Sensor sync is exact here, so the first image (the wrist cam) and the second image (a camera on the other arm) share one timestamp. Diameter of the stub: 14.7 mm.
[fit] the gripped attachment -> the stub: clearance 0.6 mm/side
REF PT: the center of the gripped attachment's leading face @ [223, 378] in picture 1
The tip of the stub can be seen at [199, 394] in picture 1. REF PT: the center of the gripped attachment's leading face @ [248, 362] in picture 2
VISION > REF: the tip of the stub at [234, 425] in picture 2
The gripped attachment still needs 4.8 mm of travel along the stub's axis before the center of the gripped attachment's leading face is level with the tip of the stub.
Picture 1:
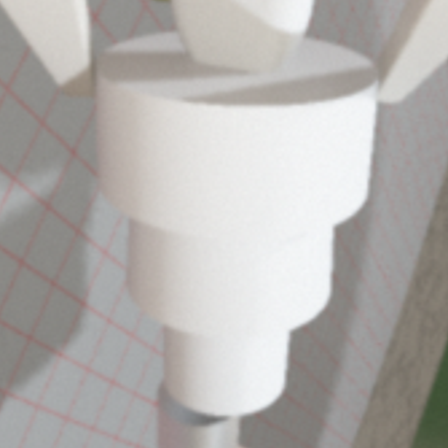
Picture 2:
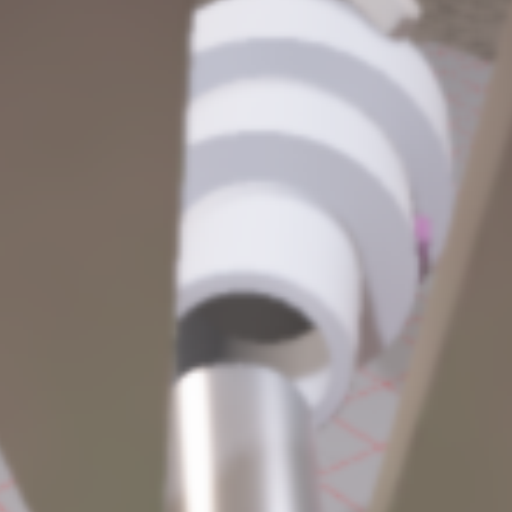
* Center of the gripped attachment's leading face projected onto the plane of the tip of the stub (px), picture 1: [222, 397]
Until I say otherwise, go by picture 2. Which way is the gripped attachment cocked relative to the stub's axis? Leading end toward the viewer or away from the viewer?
Toward
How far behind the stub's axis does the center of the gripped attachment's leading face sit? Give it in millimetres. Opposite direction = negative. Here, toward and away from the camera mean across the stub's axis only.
-3.7
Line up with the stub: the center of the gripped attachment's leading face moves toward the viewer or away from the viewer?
Away
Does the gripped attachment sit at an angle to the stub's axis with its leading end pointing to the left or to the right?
Left
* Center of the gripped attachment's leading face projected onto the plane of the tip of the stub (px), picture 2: [250, 394]
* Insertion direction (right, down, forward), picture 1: [-0.02, 0.83, 0.56]
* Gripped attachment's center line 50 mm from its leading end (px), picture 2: [286, 150]
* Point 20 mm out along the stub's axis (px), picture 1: [202, 308]
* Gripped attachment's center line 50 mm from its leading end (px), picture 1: [235, 91]
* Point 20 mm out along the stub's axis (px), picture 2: [227, 303]
